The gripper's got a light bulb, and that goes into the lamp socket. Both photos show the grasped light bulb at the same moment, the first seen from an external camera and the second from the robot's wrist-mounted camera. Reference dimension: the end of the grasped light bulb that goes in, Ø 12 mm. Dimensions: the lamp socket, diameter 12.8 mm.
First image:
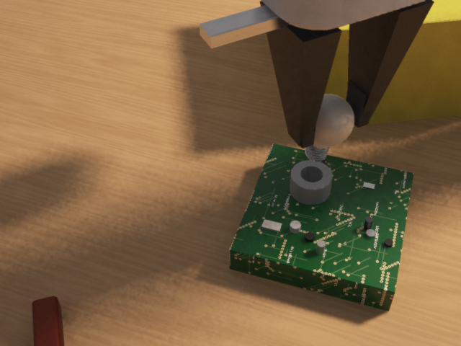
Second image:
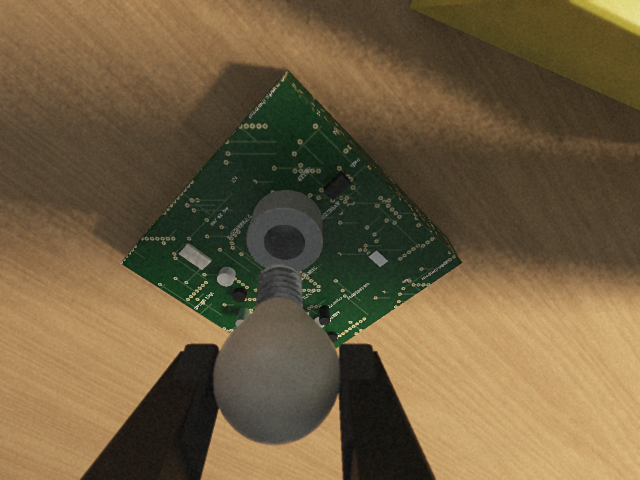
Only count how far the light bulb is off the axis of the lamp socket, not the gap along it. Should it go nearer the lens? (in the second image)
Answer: Yes

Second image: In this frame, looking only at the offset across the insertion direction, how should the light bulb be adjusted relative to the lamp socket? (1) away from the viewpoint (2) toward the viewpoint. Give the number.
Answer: 2

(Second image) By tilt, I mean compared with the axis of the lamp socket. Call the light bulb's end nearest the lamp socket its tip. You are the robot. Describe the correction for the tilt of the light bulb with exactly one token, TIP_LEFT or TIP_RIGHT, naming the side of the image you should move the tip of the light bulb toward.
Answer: TIP_RIGHT

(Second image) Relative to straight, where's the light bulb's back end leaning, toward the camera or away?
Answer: It's leaning away from the camera.
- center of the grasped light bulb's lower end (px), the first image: [315, 154]
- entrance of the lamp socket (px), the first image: [311, 174]
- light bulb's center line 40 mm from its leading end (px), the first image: [334, 102]
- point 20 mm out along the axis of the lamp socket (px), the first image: [314, 148]
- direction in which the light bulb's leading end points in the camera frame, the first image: [-0.12, 0.60, 0.79]
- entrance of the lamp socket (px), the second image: [284, 242]
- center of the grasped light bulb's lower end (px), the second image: [280, 278]
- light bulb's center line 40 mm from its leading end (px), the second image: [277, 436]
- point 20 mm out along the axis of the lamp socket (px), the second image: [278, 283]
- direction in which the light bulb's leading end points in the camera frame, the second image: [-0.07, -0.66, 0.75]
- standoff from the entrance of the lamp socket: 16.6 mm
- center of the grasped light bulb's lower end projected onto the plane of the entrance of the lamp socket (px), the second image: [285, 245]
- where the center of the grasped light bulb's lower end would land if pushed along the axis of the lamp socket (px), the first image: [312, 175]

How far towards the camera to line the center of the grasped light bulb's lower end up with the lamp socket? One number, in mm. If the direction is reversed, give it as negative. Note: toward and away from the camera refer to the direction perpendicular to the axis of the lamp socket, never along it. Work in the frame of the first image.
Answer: -0.7

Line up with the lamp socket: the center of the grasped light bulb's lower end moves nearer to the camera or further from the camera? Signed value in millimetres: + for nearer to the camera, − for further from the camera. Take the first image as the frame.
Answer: -0.7
